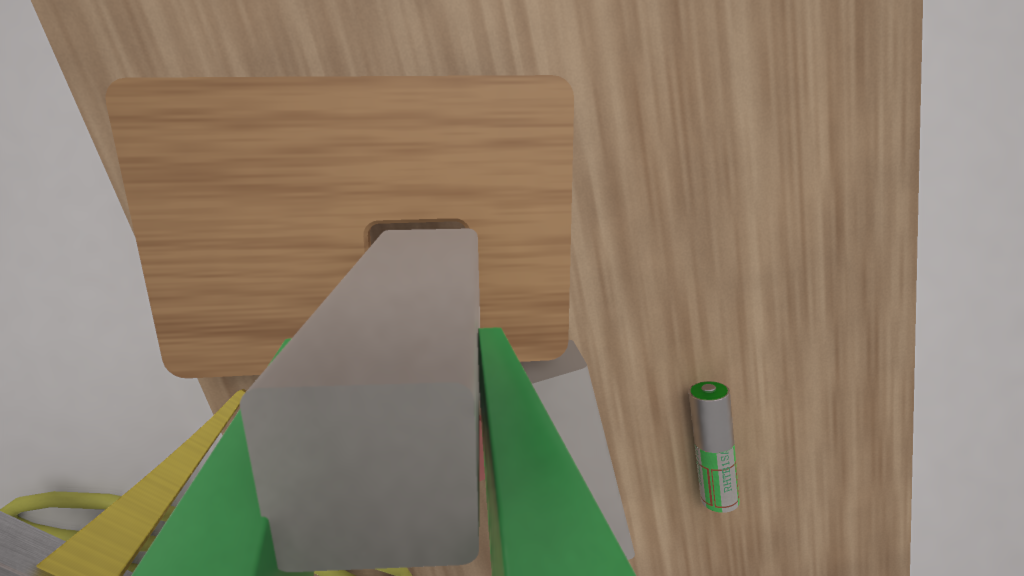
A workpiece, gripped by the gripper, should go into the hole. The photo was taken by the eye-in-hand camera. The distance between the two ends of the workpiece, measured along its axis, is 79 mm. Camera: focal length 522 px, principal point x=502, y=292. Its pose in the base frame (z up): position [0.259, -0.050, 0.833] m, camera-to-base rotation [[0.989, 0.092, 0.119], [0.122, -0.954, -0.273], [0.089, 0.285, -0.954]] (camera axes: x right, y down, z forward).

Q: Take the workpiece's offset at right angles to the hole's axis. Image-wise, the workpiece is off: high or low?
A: High

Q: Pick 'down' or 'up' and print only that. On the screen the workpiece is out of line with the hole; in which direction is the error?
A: up

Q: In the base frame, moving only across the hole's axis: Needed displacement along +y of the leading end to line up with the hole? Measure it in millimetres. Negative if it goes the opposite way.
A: -1.4

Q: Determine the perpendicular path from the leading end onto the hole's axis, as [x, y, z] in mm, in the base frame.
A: [-3.4, -1.4, 0.0]

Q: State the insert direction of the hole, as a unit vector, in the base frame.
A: [0.00, 0.00, -1.00]

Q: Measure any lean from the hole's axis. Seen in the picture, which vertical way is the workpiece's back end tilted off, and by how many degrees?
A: Down, 1.9°

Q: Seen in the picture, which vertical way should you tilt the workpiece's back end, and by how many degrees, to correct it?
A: Up, 1.9°

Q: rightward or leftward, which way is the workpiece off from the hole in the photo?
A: rightward

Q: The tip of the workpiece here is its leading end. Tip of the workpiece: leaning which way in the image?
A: Right

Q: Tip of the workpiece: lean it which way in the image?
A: Left

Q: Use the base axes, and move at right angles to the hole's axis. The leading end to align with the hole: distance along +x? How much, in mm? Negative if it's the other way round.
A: -3.4

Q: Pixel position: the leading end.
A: x=431, y=276

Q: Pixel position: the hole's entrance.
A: x=419, y=271

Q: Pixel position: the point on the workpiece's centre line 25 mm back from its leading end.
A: x=420, y=310

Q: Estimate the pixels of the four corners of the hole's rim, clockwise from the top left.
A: x=366, y=224, x=466, y=221, x=469, y=315, x=374, y=319

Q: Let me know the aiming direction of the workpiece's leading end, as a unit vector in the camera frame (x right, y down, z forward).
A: [-0.04, -0.32, 0.95]

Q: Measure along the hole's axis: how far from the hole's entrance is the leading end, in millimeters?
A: Hard to tell when looking along the axis: probably 0 to 15 mm. A side view would settle it.

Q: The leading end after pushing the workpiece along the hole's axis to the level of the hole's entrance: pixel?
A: x=432, y=267
